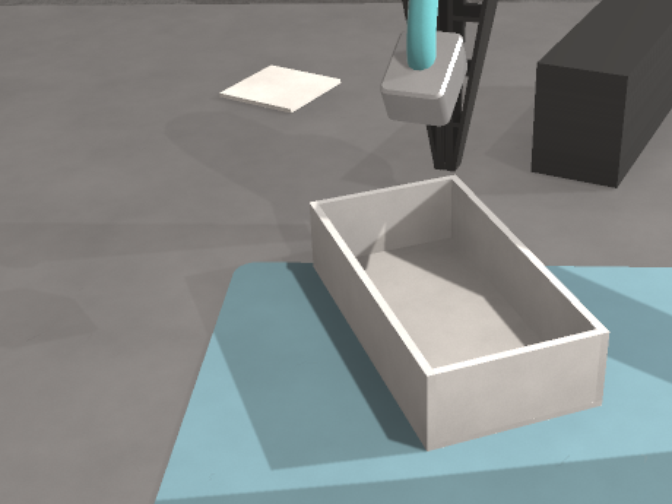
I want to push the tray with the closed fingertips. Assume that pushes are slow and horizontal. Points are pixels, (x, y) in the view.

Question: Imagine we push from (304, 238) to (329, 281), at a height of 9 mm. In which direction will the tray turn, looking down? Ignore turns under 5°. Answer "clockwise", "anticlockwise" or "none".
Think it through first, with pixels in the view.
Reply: In the view, it goes mostly down.
The center of mass is at (443, 305). Projected to the push's height, it's at (443, 314).
The push's line passes left of the center of mass.
Pushing down, left of the center of mass, turns it counterclockwise.
Answer: anticlockwise
